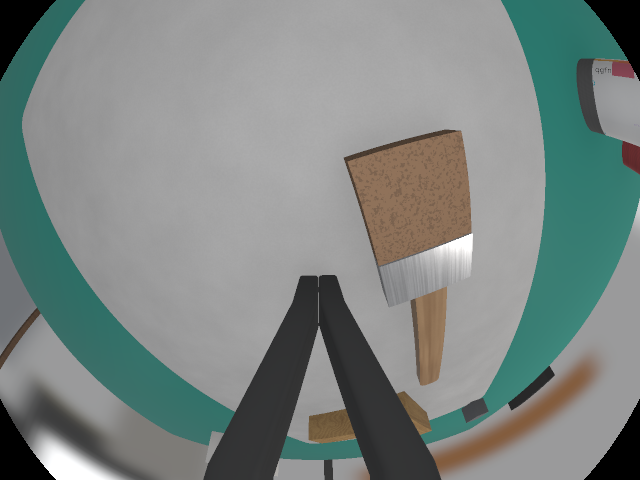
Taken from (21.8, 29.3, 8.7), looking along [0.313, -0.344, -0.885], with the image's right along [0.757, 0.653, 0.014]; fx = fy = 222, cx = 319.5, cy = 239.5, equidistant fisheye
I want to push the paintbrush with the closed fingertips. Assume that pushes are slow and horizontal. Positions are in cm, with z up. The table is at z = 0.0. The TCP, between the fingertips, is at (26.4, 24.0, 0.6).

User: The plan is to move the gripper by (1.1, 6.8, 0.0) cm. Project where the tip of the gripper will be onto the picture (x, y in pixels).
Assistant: (440, 203)

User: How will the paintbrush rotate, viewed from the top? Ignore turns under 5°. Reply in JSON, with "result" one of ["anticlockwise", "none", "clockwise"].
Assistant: {"result": "clockwise"}

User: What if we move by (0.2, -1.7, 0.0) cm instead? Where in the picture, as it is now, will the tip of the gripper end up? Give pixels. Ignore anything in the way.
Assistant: (299, 310)

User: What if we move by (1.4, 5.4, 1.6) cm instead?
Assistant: (438, 248)
